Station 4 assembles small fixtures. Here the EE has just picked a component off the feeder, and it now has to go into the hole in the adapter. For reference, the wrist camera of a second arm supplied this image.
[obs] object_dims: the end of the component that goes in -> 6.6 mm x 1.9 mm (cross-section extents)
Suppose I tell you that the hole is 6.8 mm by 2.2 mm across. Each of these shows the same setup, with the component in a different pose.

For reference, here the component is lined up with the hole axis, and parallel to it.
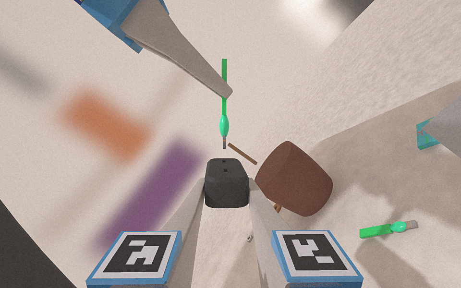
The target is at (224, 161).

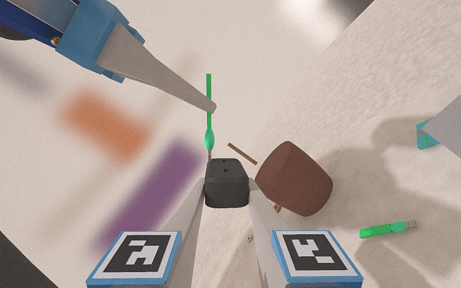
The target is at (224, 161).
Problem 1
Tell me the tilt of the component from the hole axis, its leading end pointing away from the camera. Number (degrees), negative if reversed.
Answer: 0
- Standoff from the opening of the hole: 0.0002 m

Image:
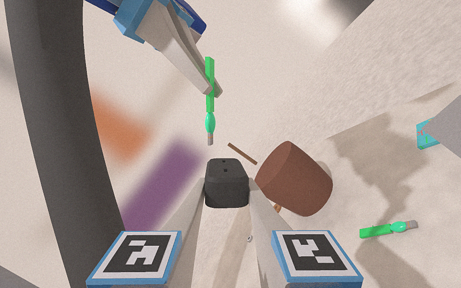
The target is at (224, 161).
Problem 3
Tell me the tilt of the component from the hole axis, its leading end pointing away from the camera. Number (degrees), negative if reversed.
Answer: 3
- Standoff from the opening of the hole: 0.0112 m
